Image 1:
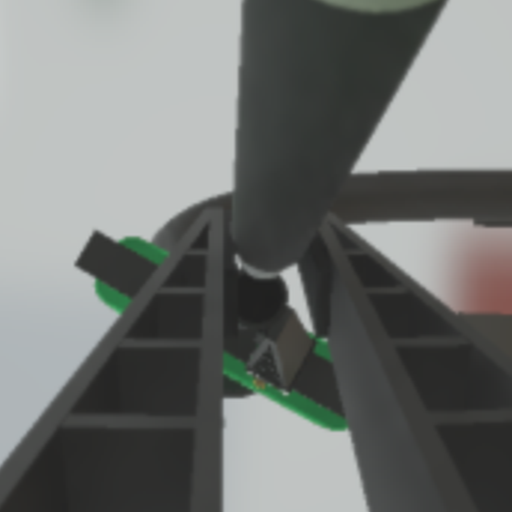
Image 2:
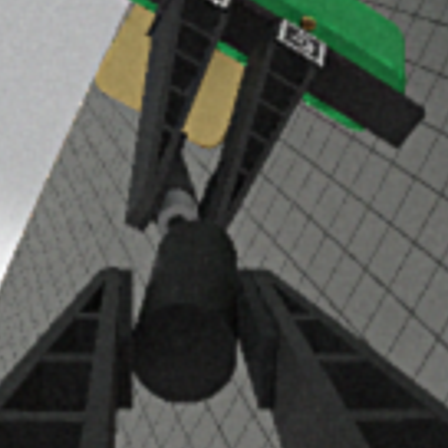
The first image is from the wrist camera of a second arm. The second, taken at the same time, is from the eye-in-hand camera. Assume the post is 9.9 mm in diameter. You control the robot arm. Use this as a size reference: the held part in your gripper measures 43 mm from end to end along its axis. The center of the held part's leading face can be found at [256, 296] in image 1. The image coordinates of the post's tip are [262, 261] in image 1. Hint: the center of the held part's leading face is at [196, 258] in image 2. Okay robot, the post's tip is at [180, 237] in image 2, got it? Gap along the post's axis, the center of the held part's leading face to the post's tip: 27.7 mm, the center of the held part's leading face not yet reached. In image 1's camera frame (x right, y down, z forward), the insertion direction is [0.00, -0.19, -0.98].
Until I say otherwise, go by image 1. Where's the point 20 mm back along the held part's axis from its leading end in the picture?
[247, 299]
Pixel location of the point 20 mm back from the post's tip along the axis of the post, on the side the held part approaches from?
[257, 276]
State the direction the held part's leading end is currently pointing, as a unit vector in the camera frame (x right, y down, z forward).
[0.07, -0.11, -0.99]
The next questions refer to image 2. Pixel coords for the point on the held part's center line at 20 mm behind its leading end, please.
[191, 295]
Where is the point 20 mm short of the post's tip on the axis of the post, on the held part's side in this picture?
[185, 262]
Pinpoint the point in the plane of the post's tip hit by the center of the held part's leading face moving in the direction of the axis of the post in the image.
[188, 224]
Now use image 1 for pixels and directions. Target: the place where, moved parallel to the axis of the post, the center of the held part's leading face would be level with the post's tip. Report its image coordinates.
[262, 279]
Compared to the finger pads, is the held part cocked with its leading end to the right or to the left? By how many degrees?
6° right
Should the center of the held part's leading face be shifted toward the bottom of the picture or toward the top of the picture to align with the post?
Up
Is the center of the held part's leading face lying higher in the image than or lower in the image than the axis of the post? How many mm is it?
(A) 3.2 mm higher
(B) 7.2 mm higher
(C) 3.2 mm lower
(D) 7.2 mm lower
C
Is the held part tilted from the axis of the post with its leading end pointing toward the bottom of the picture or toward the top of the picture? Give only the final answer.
Down
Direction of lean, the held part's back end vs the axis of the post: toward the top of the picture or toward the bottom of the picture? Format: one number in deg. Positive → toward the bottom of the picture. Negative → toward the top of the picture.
-5
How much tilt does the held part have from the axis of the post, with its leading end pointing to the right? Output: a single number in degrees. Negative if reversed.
4
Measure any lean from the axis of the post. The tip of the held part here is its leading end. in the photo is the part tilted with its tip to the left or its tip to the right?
right
